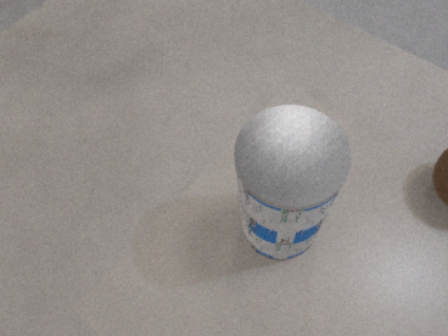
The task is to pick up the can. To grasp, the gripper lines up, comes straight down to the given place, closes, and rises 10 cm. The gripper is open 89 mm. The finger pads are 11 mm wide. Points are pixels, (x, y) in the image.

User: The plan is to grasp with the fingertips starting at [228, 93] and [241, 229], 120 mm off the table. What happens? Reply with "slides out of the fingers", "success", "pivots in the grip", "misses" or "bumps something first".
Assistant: slides out of the fingers
